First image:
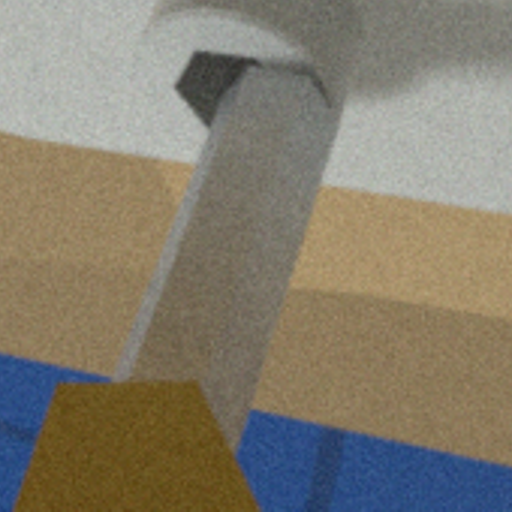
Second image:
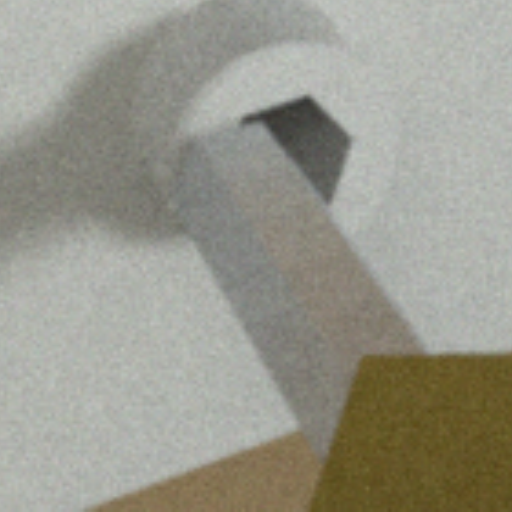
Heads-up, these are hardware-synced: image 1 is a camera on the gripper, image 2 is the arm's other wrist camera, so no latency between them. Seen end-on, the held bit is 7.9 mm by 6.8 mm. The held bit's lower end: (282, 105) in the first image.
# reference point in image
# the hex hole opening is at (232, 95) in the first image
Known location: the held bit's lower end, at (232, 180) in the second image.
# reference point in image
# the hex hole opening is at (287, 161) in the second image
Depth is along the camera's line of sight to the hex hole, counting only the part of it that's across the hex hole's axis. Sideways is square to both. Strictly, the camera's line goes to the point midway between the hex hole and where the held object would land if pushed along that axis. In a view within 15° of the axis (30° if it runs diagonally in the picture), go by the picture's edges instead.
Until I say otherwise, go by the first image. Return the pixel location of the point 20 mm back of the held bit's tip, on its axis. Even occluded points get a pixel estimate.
(198, 341)

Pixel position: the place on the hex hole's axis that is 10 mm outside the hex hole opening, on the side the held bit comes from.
(190, 202)

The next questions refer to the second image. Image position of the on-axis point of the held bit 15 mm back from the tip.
(323, 321)

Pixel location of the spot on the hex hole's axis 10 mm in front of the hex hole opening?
(348, 249)

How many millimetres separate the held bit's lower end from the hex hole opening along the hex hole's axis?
0.2 mm

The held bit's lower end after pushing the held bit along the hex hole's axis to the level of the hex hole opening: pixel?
(231, 178)

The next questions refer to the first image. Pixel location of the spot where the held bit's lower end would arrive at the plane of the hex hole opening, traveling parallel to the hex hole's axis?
(282, 103)

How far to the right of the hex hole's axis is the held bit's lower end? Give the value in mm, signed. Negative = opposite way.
3.2

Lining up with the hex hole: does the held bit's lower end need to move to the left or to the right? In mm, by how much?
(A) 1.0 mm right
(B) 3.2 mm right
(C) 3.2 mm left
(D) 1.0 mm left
C

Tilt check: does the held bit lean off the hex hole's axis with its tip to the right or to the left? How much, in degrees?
0°

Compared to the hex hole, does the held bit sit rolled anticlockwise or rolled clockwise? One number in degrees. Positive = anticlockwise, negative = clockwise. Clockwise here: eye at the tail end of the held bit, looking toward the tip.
-5

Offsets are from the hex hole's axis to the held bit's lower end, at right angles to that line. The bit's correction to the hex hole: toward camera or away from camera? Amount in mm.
Away from camera, 1.2 mm.

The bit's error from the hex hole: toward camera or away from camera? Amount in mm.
Toward camera, 1.2 mm.
